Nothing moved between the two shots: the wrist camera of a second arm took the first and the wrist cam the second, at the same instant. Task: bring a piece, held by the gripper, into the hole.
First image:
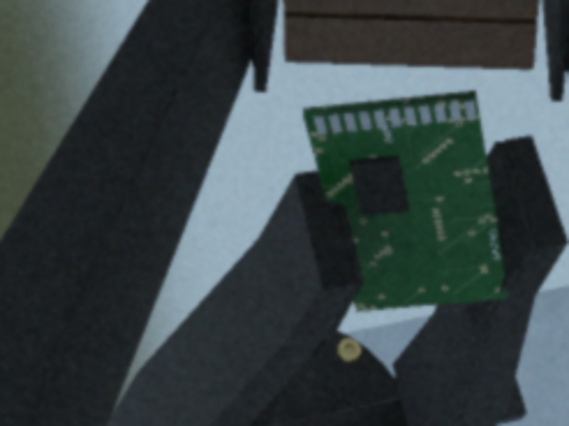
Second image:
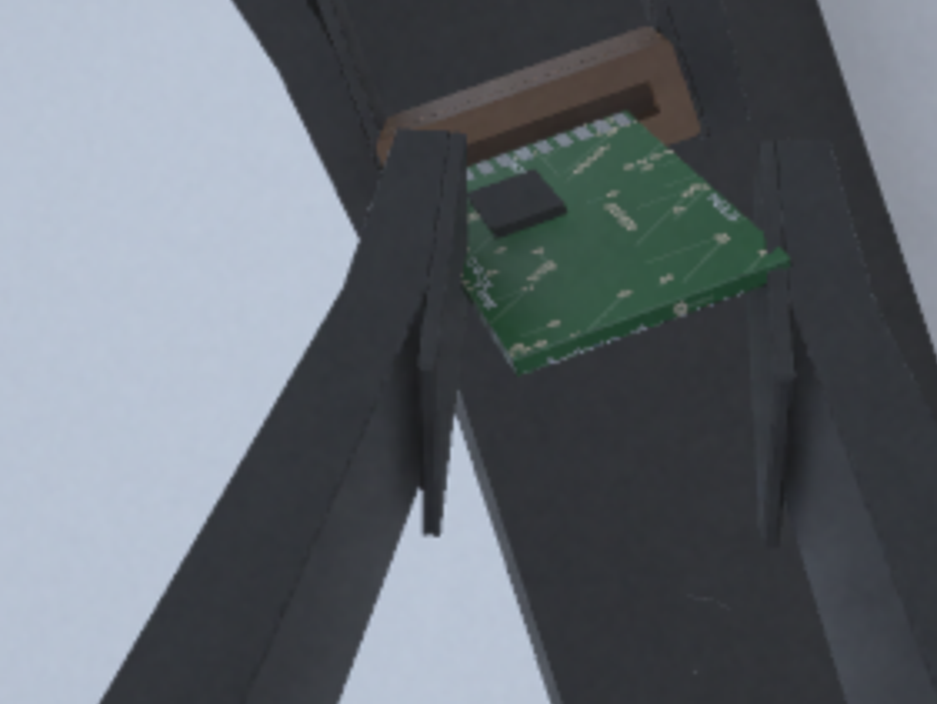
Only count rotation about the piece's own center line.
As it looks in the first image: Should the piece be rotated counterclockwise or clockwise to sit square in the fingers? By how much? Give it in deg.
17° counterclockwise
